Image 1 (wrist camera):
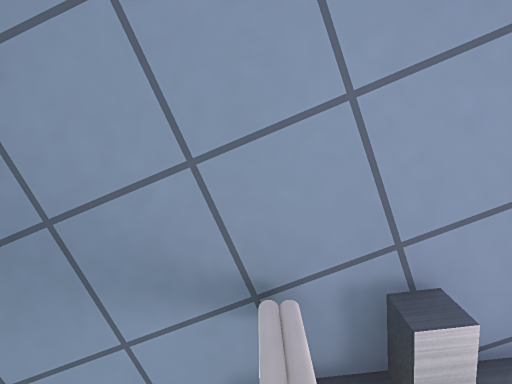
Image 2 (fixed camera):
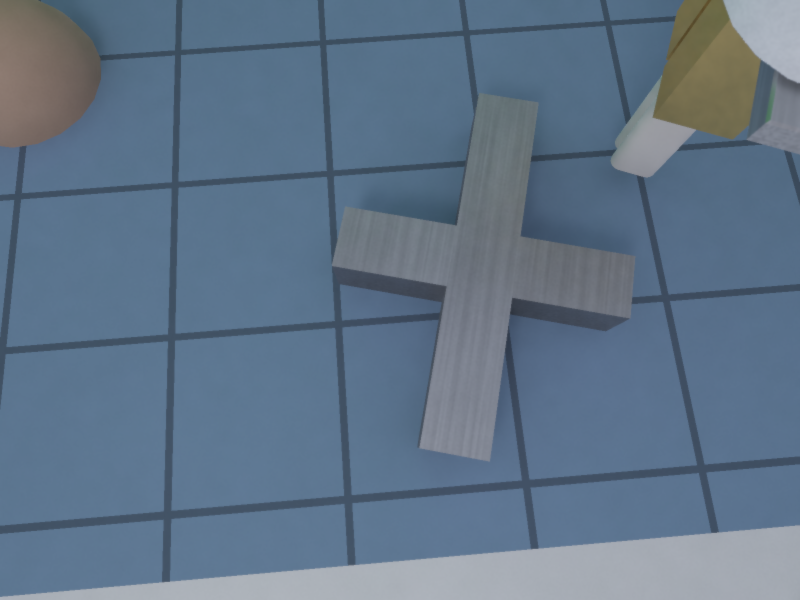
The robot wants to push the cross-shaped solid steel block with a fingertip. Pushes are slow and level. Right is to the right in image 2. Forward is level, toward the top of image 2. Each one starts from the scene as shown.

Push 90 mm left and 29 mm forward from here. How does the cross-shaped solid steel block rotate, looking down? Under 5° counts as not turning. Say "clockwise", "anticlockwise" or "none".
anticlockwise

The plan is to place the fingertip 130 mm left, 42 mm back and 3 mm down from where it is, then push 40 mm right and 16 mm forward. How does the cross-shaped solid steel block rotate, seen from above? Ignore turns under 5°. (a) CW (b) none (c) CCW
a

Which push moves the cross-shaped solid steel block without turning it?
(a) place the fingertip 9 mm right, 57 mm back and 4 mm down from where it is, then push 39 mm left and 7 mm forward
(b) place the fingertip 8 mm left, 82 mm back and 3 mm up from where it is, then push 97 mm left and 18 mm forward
(a)

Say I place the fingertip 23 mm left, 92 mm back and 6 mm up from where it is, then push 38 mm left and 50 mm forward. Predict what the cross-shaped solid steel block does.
It slides along with almost no turn.

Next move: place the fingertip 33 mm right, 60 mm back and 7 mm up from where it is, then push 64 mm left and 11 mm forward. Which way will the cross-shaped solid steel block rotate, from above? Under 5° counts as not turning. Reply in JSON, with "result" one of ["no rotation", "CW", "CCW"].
{"result": "no rotation"}

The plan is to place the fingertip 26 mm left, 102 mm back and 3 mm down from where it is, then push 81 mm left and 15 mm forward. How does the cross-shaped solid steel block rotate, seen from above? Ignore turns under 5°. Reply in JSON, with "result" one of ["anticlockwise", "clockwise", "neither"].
{"result": "clockwise"}

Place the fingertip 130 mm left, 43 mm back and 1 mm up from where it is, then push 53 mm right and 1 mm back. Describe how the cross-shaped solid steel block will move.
It slides along with almost no turn.

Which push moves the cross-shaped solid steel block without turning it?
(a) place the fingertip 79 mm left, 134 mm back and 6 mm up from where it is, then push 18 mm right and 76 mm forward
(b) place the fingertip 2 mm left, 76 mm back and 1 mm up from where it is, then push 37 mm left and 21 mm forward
(a)

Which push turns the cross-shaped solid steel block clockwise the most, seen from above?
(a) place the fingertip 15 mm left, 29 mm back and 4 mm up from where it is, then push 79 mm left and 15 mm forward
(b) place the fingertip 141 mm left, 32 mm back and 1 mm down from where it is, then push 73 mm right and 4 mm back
(b)

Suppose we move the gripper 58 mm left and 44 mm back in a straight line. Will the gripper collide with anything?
Yes.

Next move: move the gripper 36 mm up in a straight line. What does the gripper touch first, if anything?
Nothing
